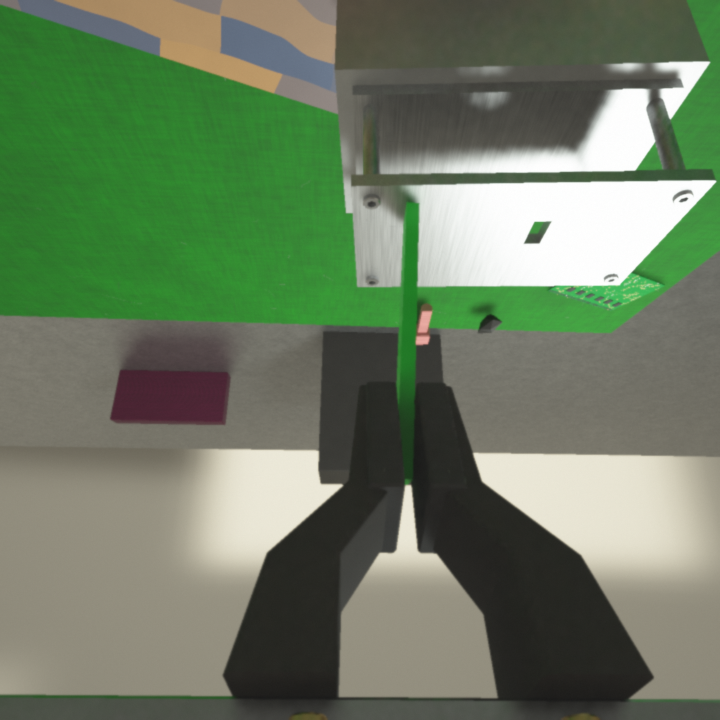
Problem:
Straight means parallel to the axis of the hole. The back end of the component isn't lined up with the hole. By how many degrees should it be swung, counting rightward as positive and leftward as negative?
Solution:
+3°
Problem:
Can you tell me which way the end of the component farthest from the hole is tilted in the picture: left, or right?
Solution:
Left
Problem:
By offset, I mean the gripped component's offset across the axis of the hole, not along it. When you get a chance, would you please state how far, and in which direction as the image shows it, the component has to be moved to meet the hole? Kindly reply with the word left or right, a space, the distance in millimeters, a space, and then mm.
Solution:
right 35.5 mm
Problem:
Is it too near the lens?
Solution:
Yes
